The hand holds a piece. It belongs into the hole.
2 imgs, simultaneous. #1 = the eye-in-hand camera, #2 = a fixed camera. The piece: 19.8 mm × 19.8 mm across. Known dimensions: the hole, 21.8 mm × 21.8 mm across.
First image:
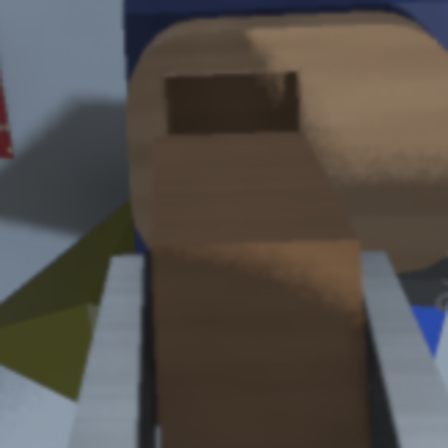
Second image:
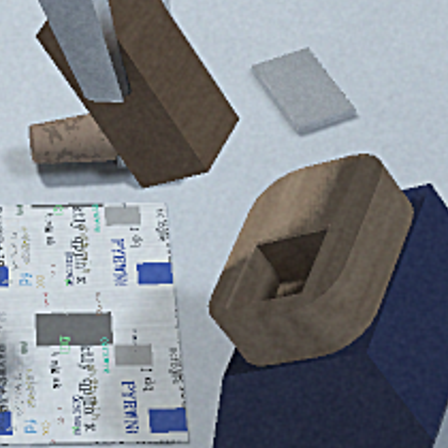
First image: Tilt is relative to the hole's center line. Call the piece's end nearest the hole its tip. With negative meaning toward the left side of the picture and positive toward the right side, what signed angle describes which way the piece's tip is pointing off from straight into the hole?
-4°
